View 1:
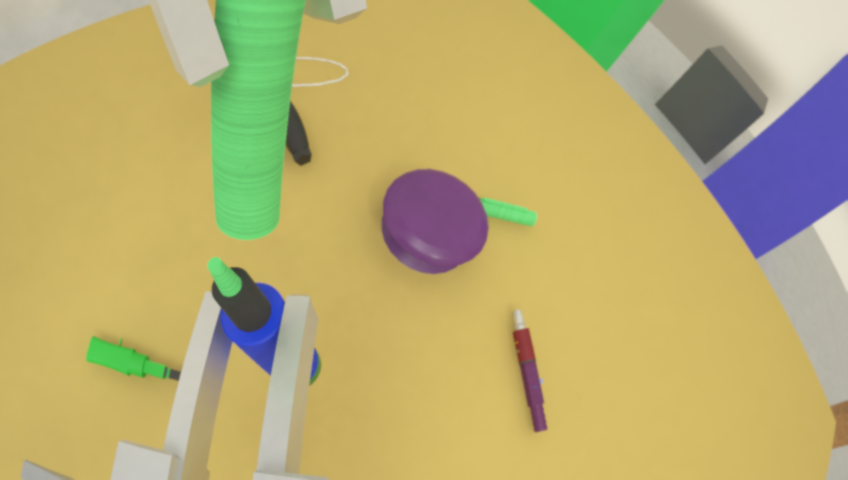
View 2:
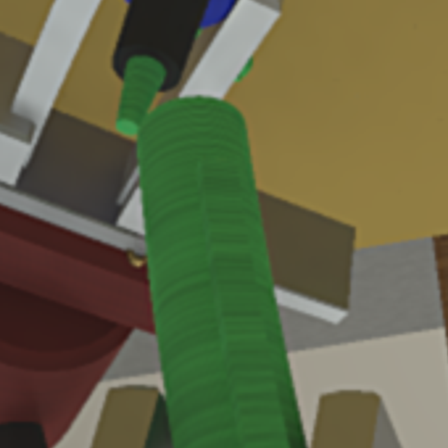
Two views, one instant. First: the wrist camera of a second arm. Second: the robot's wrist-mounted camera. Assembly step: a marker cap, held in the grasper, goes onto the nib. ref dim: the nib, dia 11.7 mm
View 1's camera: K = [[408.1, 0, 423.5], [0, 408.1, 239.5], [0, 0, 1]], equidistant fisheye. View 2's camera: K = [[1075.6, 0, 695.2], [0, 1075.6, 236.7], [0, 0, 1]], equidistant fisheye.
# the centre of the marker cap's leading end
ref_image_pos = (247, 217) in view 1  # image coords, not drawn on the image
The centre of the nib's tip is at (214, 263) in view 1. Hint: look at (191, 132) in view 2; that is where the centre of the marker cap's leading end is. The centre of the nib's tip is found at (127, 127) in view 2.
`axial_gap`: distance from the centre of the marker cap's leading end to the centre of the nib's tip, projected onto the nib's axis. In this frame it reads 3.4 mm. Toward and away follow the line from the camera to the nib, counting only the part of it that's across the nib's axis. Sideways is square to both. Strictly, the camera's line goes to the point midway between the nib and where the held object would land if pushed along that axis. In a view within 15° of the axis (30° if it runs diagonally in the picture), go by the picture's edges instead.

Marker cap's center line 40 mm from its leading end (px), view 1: (255, 38)
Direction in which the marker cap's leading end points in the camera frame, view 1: [-0.28, 0.70, 0.66]
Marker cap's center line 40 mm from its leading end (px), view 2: (234, 419)
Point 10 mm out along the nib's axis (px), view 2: (108, 190)
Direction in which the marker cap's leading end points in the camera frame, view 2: [-0.35, -0.82, 0.45]
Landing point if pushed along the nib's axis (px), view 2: (197, 110)
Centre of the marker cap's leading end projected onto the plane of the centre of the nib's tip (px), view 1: (252, 226)
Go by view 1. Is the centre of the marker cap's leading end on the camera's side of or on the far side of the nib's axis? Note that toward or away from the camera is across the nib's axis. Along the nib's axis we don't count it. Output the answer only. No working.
Far side
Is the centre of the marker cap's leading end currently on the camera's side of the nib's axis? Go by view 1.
No
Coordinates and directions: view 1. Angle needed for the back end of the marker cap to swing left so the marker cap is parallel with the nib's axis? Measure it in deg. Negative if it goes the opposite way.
+19
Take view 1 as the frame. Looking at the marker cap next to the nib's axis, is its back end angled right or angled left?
Right
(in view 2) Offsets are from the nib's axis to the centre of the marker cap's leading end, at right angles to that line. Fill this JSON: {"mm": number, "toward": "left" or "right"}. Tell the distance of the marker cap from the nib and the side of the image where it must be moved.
{"mm": 8.4, "toward": "left"}
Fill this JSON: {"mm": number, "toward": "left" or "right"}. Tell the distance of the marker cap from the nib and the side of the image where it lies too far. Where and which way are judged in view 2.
{"mm": 8.4, "toward": "right"}
